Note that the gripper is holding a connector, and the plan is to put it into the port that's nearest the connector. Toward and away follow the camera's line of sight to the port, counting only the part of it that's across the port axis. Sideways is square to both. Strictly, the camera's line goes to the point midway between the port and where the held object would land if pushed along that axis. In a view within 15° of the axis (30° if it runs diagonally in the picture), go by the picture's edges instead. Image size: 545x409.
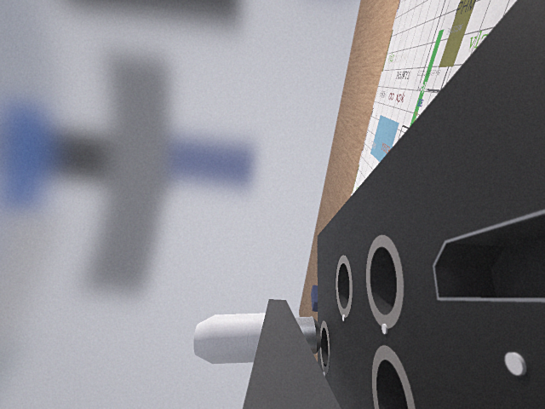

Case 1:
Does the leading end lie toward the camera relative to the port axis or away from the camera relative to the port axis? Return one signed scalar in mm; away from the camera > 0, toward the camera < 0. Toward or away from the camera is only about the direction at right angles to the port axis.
-2.8
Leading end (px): [318, 334]
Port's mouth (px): [324, 346]
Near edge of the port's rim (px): [328, 347]
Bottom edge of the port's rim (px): [325, 366]
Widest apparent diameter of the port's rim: 39 px
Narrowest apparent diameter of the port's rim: 7 px
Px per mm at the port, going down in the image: 2.6
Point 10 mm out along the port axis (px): [301, 345]
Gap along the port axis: 2.8 mm
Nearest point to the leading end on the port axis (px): [317, 346]
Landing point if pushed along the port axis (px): [325, 335]
